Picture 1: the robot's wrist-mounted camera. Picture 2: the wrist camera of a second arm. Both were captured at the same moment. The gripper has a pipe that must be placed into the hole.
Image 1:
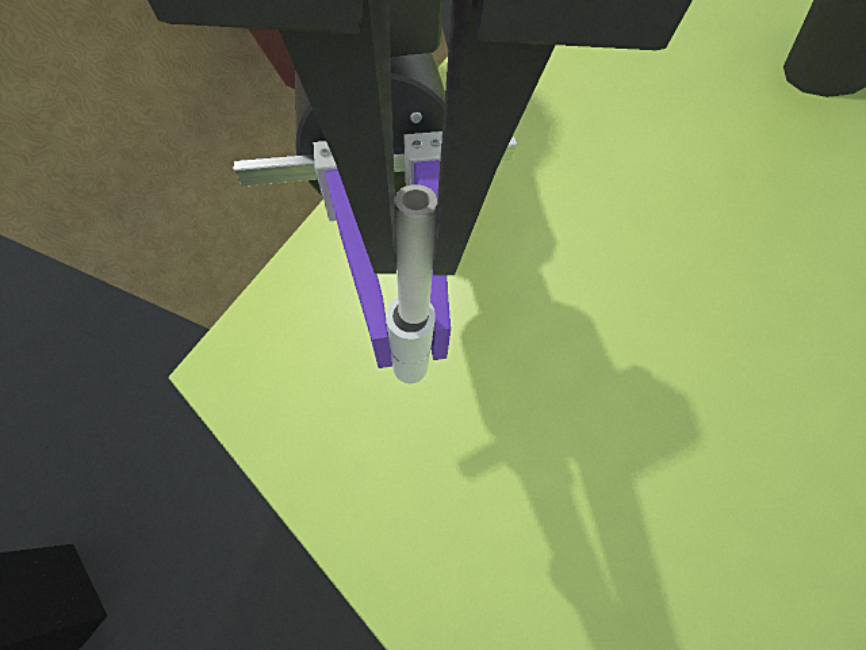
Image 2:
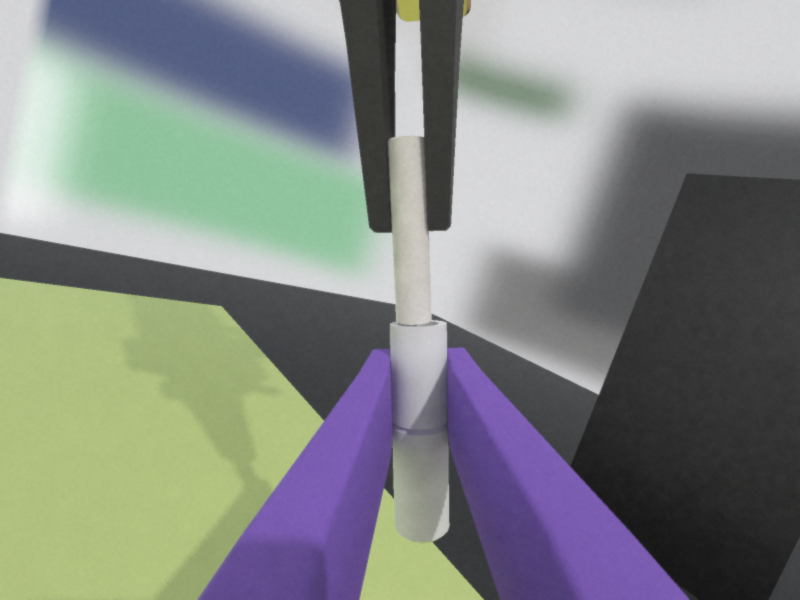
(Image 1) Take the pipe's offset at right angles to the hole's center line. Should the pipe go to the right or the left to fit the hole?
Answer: It should go to the left.

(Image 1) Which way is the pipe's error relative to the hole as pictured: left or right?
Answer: Right

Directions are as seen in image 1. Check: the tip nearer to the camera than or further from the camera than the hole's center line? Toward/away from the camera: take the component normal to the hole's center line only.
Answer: Further

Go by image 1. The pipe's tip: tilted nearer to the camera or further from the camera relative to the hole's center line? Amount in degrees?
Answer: 7° nearer

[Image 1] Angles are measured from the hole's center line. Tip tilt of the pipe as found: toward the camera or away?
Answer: As found, the tip is tilted 7° toward the camera.
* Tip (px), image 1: (413, 310)
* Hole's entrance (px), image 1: (410, 315)
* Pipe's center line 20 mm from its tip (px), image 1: (414, 272)
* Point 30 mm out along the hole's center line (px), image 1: (411, 266)
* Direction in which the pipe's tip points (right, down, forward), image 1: [-0.05, 0.48, 0.88]
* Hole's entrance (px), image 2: (418, 323)
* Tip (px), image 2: (413, 320)
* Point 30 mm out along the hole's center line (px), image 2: (416, 210)
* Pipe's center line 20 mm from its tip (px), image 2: (411, 244)
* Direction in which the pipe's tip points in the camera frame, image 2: [0.04, 0.98, 0.19]
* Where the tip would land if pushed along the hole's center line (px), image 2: (413, 324)
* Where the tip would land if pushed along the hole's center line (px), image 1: (413, 311)
